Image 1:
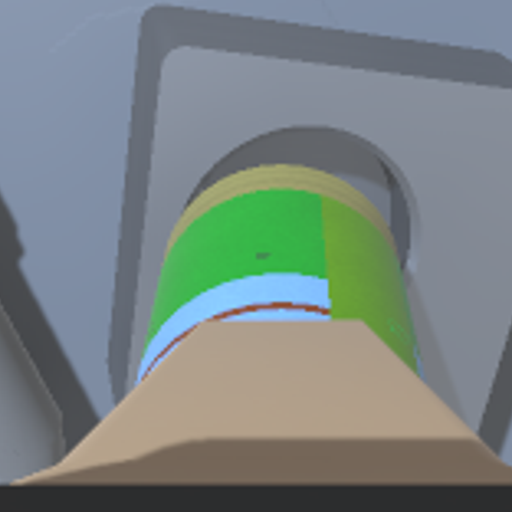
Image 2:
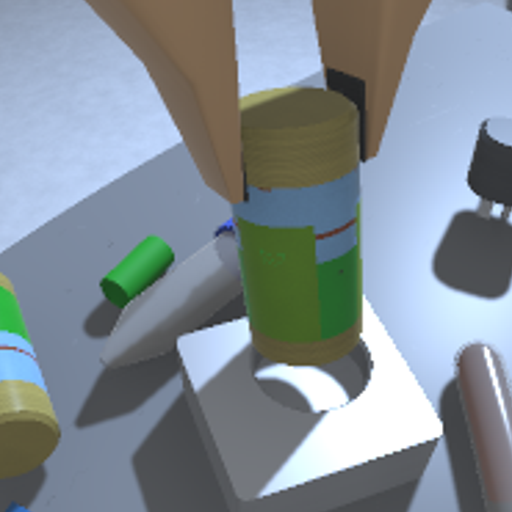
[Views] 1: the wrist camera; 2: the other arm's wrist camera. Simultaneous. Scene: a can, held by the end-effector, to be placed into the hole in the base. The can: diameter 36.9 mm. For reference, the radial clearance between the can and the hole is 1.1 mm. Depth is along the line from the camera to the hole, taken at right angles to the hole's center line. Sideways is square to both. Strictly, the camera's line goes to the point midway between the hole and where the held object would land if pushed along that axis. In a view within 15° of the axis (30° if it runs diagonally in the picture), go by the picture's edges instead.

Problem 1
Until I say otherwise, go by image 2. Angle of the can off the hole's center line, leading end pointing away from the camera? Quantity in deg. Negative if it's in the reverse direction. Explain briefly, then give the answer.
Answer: If it were straight, the can would be seen about 40° from end-on
It's seen about 50° from end-on
Its back end leans 50 - 40 = 10° farther from the camera, so its leading end points closer to the camera
=> -10
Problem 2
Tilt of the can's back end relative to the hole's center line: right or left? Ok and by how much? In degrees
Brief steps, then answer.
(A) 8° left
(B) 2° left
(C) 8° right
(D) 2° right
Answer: Leading end at (306, 334)
50 mm back along its center line: (295, 201)
If it were straight, that would be at (317, 219)
The difference has a component of 23.7 px left
At about 3.59 px/mm, that's 23.7 / 3.59 = 6.6 mm
Its back end leans asin(6.6 / 50) = 8° that way, so its leading end points right
=> A
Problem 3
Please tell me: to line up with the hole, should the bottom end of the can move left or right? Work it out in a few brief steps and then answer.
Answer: Leading end at (306, 334), hole at (311, 360)
Gap along the axis ≈ 8.7 mm
Pushed straight in, it lands at (304, 350)
Its miss has a component of 8.1 px left
Scale that way ≈ 2.95 px/mm
Offset = 8.1 / 2.95 = 2.7 mm
=> Right
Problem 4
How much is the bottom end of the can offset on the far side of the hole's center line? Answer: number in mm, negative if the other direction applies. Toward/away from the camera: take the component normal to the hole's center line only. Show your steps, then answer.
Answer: Image 2: leading end at (306, 334), hole at (311, 360)
Image 1: leading end at (281, 275), hole at (299, 252)
Let g be the gap along the axis, d the offset away from image 2's camera, and s the offset to the right in image 2
s ≈ -2.8 mm
In image 2 it looks 8.6 mm out along the axis: 0.61 g + 0.79 d + 0.01 s = 8.6
In image 1 it looks 1.5 mm out along the axis: 0.45 g - 0.81 d - 0.36 s = 1.5
Solving: g = 8.7 mm, d = 4.2 mm
=> 4.2
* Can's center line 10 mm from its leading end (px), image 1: (281, 303)
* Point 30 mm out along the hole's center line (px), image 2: (318, 300)
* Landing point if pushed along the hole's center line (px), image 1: (270, 253)
